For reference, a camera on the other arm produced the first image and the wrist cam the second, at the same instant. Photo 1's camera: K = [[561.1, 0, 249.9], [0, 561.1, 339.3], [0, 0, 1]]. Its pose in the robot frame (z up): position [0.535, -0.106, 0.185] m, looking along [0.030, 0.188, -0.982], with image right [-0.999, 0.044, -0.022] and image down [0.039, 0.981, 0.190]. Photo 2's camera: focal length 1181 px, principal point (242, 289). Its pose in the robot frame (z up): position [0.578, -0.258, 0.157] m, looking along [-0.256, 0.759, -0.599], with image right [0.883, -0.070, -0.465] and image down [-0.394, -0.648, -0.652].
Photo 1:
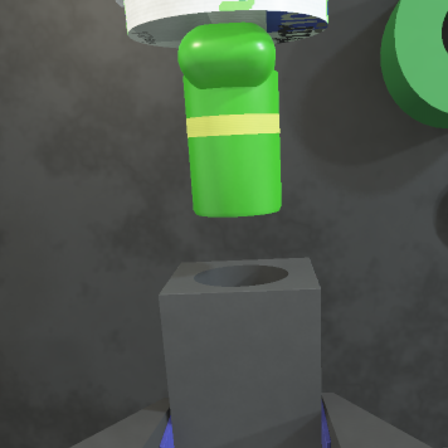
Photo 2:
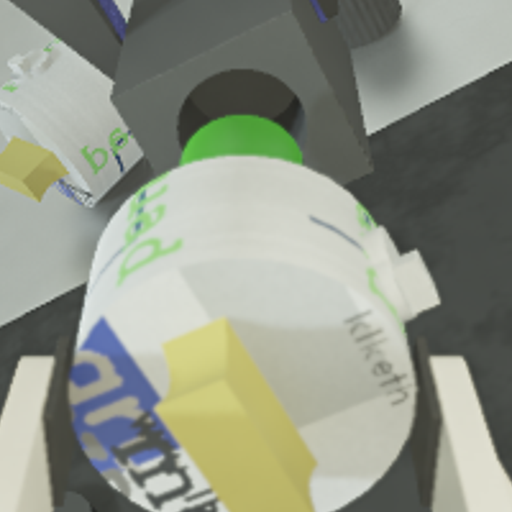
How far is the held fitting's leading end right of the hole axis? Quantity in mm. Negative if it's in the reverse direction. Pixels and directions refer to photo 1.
0.0
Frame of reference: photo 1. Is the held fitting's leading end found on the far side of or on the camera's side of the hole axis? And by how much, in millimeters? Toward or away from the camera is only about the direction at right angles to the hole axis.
0.0 mm
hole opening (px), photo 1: (241, 275)
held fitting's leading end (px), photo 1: (237, 211)
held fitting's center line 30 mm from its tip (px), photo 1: (229, 55)
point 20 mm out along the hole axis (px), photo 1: (236, 181)
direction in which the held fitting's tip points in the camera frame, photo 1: [0.05, 0.94, 0.33]
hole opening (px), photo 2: (242, 129)
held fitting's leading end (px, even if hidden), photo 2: (242, 169)
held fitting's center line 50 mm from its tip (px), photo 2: (242, 366)
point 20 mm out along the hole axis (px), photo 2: (242, 188)
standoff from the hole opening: 13.8 mm
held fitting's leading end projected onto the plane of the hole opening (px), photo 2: (242, 129)
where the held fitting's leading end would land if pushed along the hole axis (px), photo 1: (241, 275)
